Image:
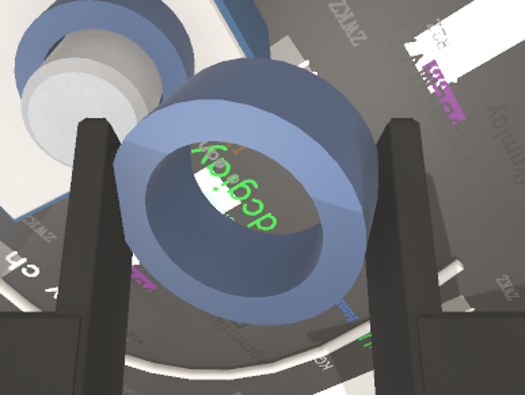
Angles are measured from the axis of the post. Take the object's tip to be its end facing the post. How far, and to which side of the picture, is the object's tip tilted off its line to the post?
18° to the right
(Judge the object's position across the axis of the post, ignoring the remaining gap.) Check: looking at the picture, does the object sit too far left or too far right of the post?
Too far right
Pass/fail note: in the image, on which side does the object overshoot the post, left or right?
Right
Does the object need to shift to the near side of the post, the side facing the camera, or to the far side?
far
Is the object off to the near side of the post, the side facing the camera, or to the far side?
near
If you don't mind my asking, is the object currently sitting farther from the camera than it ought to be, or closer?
closer
